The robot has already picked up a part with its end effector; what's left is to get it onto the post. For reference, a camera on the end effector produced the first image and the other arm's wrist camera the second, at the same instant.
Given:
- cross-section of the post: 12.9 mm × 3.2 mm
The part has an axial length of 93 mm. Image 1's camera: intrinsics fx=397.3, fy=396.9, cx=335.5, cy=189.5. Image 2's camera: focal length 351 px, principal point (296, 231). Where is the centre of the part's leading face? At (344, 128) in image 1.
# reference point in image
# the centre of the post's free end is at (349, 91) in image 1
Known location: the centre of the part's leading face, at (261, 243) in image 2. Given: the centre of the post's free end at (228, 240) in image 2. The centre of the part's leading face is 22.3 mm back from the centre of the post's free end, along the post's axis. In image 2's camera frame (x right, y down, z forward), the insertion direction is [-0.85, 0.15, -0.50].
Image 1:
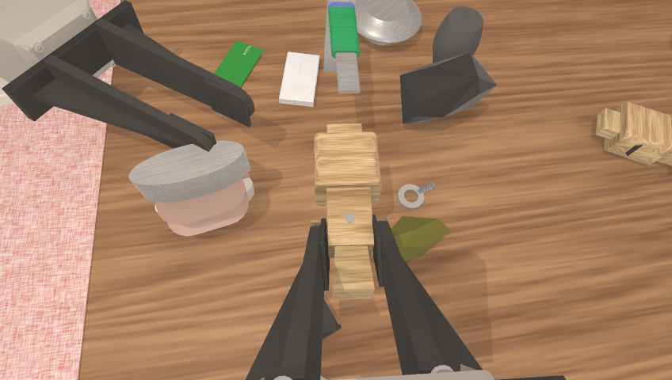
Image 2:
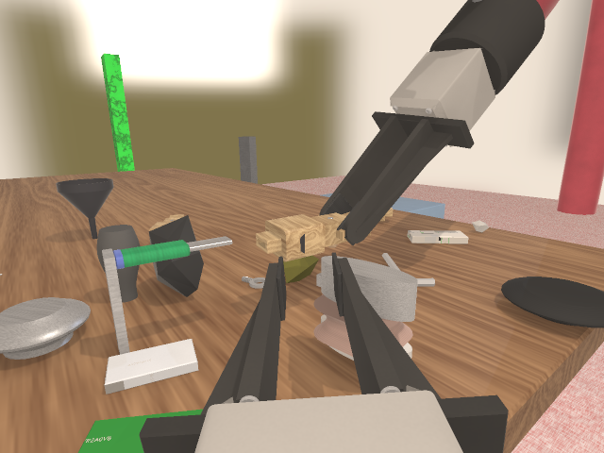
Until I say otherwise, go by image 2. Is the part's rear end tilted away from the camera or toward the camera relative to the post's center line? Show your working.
Leading end at (261, 243)
50 mm back along its center line: (320, 231)
If it were straight, that would be at (319, 232)
The difference has a component of 1.4 px toward the camera
At about 0.72 px/mm, that's 1.4 / 0.72 = 1.9 mm
Its rear end leans asin(1.9 / 50) = 2° that way, so its leading end points away from the camera
=> toward

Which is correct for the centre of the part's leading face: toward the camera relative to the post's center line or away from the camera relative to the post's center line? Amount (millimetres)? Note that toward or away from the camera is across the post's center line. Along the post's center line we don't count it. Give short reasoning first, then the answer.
Image 2: leading end at (261, 243), post at (228, 240)
Image 1: leading end at (344, 128), post at (349, 91)
Let g be the gap along the axis, d the offset away from image 2's camera, and s the offset downward in image 2
s ≈ 6.2 mm
In image 2 it looks 21.8 mm out along the axis: 0.94 g - 0.33 d = 21.8
In image 1 it looks -5.0 mm across the axis (right is positive): 0.89 d - 0.46 s = -5.0
Solving: g = 22.3 mm, d = -2.4 mm
=> 2.4 mm toward

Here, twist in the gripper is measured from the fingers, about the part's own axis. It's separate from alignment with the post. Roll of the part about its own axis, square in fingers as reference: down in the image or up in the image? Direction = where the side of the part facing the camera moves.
up
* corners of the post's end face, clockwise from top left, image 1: (338, 89), (360, 89), (359, 93), (338, 93)
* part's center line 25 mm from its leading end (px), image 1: (346, 166)
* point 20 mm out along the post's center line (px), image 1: (352, 119)
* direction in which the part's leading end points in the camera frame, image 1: [-0.03, -0.88, 0.47]
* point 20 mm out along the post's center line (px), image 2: (255, 235)
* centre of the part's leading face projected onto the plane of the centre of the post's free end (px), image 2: (231, 249)
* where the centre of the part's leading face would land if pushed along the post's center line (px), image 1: (341, 97)
